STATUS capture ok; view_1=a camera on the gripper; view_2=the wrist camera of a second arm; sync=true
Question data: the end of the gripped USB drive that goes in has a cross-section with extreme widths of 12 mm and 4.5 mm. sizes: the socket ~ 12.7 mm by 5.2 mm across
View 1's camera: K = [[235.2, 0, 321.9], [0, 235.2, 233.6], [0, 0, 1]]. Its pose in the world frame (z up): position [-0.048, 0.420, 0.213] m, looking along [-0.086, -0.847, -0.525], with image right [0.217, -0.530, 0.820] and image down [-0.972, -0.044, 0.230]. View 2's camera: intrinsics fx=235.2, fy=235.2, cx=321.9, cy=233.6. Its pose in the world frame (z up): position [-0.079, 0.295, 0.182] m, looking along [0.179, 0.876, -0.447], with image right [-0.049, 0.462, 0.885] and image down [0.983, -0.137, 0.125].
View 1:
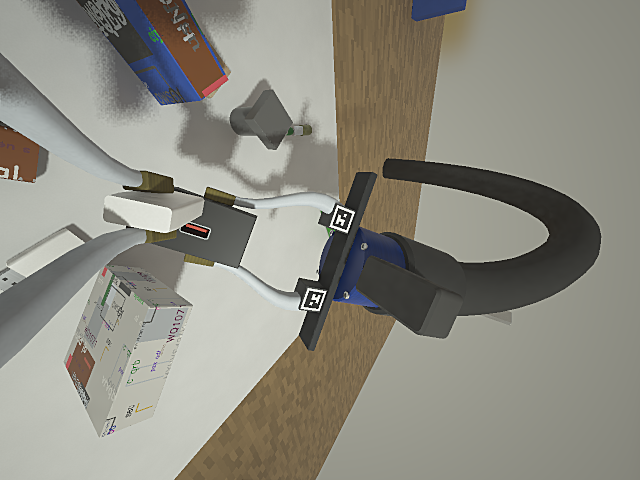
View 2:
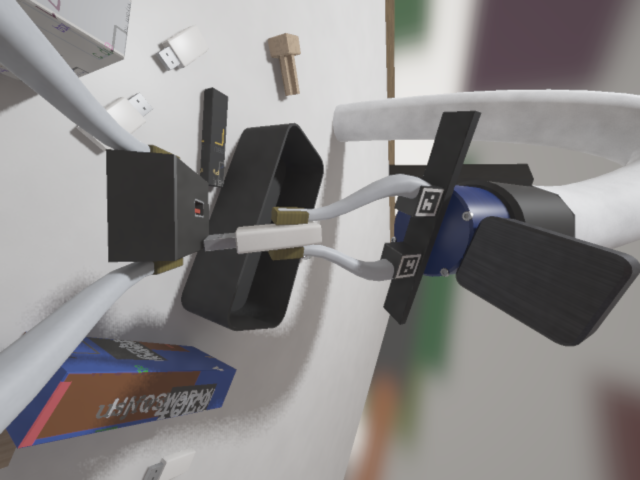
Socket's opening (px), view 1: (195, 230)
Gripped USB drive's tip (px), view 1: (189, 199)
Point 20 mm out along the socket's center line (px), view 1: (182, 235)
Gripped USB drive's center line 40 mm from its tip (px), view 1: (149, 211)
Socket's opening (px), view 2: (199, 208)
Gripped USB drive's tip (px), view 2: (206, 242)
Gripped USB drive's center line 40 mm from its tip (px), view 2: (302, 232)
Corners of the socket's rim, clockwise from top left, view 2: (194, 200), (203, 203), (203, 216), (195, 214)
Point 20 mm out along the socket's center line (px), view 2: (253, 210)
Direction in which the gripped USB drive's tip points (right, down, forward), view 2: [-0.96, 0.10, -0.26]
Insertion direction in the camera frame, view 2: [-0.97, 0.00, -0.26]
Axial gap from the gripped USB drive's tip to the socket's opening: 1.2 mm
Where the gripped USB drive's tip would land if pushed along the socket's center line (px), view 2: (203, 242)
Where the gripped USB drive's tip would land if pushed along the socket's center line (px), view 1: (190, 199)
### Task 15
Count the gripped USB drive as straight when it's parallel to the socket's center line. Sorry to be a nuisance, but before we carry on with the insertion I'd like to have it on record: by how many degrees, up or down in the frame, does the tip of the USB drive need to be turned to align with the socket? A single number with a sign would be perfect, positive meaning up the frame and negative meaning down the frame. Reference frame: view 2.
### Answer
+6°
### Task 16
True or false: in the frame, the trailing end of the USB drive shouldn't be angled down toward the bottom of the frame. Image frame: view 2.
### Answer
False
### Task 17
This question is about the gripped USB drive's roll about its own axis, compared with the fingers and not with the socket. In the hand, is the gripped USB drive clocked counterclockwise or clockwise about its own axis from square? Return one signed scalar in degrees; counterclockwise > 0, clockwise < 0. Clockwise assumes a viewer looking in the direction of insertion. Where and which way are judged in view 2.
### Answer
-14
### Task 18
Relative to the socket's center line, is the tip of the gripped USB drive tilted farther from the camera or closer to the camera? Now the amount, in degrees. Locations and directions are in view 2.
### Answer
0°
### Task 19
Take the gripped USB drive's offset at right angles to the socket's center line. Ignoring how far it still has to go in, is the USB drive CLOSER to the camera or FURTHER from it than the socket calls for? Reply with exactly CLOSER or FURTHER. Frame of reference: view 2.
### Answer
FURTHER
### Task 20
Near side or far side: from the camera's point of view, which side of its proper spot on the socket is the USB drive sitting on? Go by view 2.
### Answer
Far side
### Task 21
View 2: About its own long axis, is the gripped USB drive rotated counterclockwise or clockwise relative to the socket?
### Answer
Counterclockwise
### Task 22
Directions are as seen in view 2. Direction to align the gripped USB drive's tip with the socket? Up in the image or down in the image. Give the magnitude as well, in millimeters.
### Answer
Up, 13.6 mm
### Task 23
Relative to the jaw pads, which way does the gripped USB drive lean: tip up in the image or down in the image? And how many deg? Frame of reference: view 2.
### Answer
Down, 9°
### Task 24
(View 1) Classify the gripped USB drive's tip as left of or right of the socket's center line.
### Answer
Left
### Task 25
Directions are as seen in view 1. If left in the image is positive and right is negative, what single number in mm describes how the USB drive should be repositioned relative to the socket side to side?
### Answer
-1.1 mm
